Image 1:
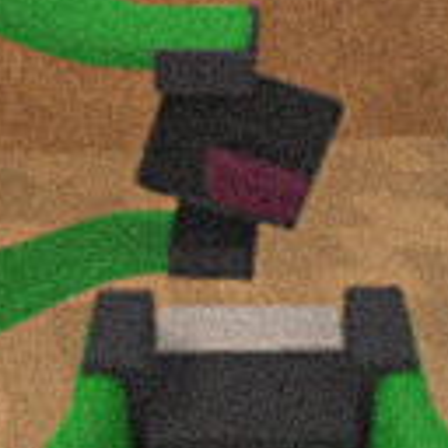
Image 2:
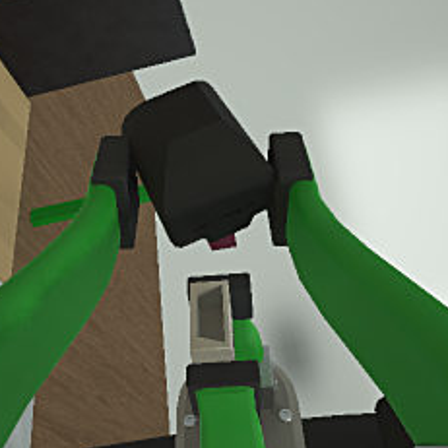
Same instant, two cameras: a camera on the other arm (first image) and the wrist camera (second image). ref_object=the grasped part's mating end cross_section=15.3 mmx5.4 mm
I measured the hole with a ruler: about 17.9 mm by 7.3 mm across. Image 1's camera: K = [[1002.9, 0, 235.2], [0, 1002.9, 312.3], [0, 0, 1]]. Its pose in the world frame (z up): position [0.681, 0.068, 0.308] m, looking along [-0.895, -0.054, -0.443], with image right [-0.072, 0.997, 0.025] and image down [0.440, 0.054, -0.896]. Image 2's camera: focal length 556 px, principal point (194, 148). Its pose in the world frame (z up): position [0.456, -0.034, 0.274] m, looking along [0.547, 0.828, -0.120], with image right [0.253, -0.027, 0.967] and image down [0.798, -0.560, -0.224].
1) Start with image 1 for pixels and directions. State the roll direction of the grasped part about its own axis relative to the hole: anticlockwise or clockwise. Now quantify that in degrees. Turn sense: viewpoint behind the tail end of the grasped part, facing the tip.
21° anticlockwise

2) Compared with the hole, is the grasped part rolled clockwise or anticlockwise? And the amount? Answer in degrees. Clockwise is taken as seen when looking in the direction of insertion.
21° anticlockwise

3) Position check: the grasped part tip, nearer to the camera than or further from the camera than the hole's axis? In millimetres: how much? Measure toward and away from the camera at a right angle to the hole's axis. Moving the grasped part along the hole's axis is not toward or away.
3.6 mm nearer

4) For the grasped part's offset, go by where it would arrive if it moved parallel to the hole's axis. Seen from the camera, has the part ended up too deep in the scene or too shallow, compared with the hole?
Too shallow

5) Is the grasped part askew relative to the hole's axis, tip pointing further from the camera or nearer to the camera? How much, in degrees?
4° nearer

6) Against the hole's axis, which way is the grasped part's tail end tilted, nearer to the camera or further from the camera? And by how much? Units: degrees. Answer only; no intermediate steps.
4° further

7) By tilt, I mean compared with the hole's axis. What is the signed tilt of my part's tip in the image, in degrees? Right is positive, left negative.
7°

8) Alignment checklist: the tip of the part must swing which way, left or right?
left

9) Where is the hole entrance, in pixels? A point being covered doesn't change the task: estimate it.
(249, 340)

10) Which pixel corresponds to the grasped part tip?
(256, 197)

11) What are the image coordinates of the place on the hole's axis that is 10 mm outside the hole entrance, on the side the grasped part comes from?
(249, 295)

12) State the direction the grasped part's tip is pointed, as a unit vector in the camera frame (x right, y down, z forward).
[0.12, 0.51, -0.85]

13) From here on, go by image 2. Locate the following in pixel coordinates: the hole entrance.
(209, 313)

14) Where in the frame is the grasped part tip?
(212, 228)

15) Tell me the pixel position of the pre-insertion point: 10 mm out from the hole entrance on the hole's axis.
(205, 289)

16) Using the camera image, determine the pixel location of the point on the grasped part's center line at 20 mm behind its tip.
(198, 171)

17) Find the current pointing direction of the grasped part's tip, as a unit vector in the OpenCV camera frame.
[0.17, 0.69, 0.70]

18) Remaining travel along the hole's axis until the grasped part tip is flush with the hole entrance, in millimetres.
30.6 mm

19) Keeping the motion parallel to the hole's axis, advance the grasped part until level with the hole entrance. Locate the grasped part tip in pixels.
(223, 307)

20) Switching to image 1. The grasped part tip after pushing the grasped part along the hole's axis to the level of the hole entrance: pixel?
(259, 315)

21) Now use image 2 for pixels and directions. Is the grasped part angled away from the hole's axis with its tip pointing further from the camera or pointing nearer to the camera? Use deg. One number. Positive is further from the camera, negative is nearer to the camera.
7

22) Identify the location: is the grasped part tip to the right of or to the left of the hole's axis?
Right

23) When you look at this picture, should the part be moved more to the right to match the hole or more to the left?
left
